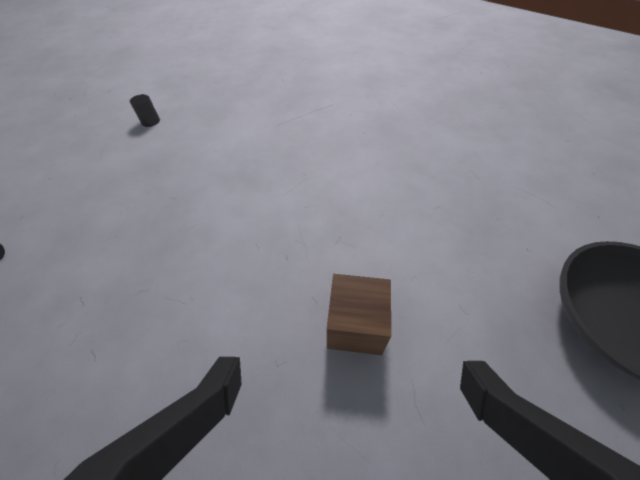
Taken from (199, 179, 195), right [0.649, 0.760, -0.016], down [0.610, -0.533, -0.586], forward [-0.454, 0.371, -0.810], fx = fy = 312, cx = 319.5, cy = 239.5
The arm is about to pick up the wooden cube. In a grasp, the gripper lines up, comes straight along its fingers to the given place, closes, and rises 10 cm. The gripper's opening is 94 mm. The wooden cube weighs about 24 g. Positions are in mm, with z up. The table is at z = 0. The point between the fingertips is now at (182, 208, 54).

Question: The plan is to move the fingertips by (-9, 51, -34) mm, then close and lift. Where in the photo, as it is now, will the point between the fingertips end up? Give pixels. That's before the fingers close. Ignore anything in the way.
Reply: (399, 314)

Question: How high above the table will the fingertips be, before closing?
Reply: 20 mm

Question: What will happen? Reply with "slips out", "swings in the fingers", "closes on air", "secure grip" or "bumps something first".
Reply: secure grip
